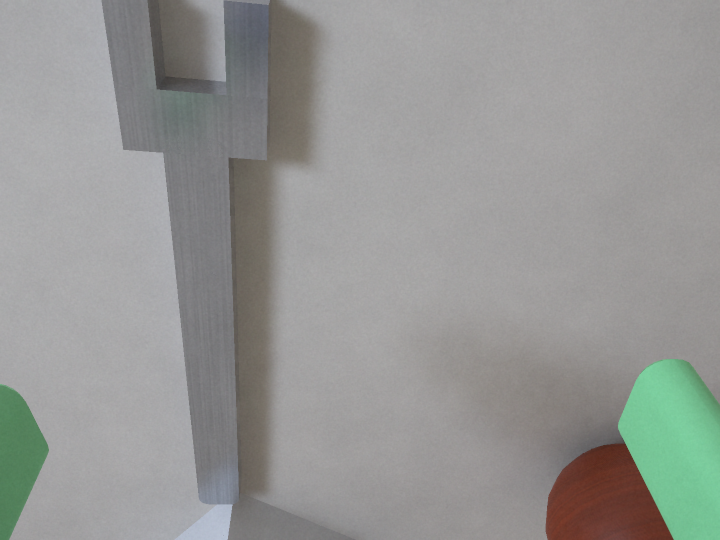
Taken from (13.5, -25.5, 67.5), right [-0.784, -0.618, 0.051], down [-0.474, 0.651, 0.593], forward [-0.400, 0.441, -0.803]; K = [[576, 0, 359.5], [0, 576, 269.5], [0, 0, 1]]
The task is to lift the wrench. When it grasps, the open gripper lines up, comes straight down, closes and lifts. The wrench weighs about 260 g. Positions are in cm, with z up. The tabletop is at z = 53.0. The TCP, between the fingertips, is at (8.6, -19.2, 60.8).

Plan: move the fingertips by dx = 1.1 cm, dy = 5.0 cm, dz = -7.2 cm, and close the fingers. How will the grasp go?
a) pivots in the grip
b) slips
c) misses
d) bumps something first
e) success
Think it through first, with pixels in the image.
Open fingertips: (35, 303) and (373, 293)
Their height above the table: 0.5 cm
Way in: clear.
The fingers overlap it by 0.4 cm from their tips.
Width at the pads: 1.6 cm
Once gripped, the pads press on it about 5° from head-on.
Weight: about 260 g
Center of mass: (208, 298), 0.1 cm horizontally from the middle of where it's gripped
The pads can hold that.
Answer: e
